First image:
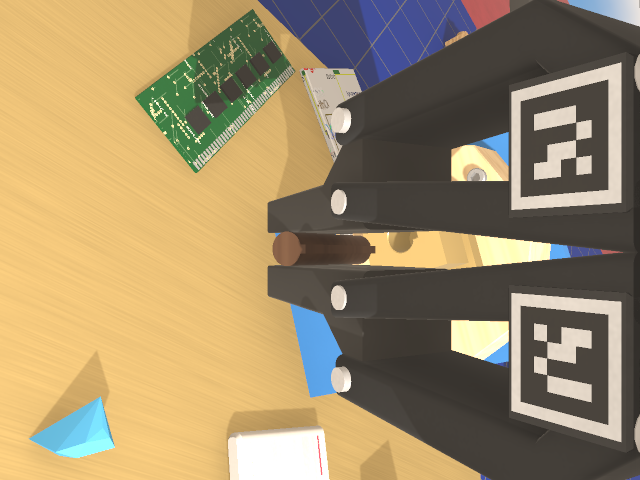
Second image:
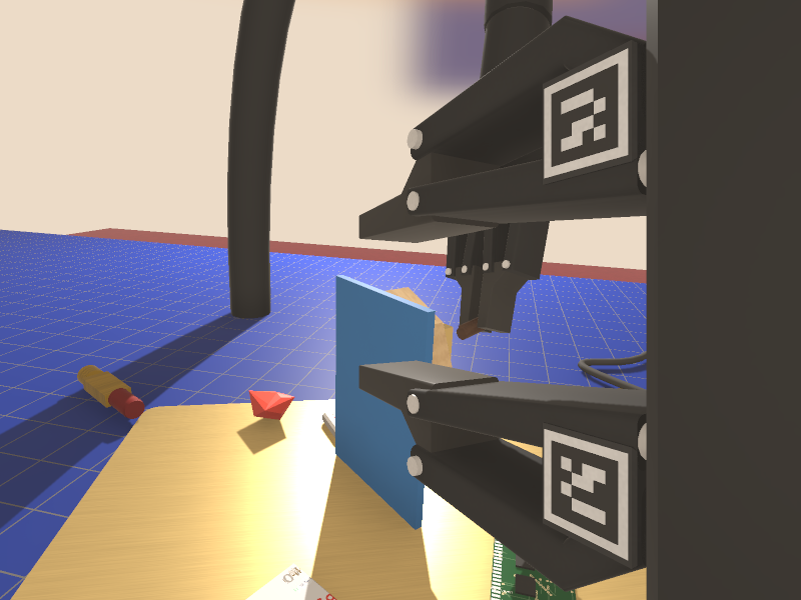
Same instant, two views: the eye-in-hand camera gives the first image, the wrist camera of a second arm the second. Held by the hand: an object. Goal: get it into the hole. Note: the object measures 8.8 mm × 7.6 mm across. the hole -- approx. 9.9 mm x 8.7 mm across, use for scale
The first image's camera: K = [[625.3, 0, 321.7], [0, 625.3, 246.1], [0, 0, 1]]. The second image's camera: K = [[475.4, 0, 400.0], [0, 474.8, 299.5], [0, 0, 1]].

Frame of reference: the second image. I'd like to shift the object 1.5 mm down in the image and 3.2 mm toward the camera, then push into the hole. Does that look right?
No. Swing the object's rear end 8° down in the image and 2° away from the camera, pivoting on its tip. Turn it 16° counterclockwise, as seen from its rear end. Then make that move, and guide it straight in.
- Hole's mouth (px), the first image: (400, 237)
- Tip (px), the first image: (358, 249)
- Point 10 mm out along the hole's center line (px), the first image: (381, 237)
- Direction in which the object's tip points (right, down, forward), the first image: [0.52, 0.01, 0.86]
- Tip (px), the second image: (461, 333)
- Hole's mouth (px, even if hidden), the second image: (437, 342)
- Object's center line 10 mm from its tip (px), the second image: (472, 328)
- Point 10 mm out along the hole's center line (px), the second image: (450, 339)
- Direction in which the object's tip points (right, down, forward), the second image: [-0.77, 0.28, -0.57]
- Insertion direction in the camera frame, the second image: [-0.79, 0.14, -0.60]
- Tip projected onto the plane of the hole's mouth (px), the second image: (432, 341)
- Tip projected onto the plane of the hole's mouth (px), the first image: (402, 249)
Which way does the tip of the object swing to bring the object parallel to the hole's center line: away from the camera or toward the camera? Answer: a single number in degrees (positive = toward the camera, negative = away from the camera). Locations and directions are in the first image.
8
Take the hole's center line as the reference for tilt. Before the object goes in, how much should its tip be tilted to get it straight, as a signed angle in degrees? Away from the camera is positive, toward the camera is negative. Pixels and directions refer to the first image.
-8°
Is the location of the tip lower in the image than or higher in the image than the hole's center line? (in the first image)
Lower
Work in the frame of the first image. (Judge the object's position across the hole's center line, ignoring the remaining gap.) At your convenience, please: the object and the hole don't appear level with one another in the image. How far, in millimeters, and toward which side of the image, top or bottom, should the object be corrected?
Toward the top, 3.5 mm
